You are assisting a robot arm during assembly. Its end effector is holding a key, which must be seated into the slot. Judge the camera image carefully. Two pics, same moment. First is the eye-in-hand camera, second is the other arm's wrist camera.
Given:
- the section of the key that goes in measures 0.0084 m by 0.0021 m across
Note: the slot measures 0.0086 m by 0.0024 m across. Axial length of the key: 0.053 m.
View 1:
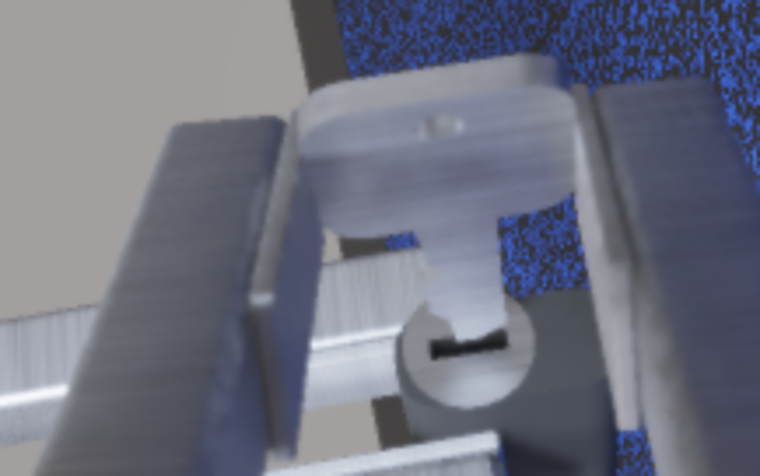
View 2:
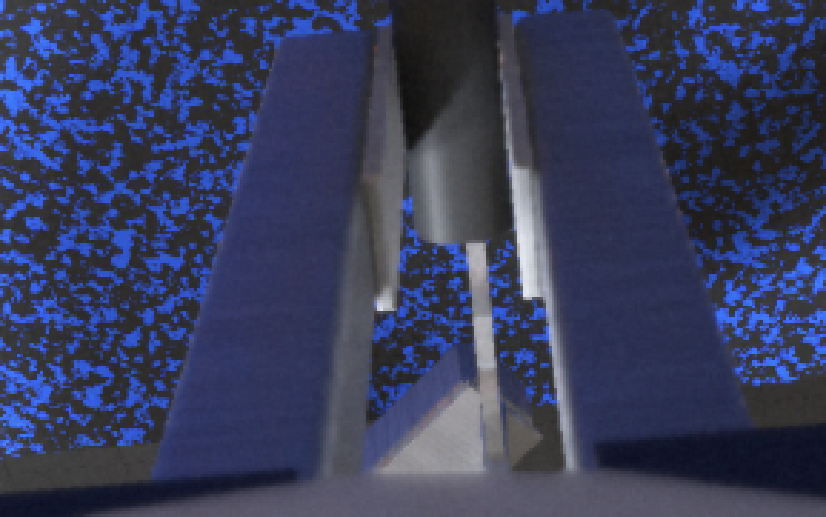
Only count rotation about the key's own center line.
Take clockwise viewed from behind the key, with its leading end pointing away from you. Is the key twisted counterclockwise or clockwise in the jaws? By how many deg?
4° counterclockwise
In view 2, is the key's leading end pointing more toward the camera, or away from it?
toward
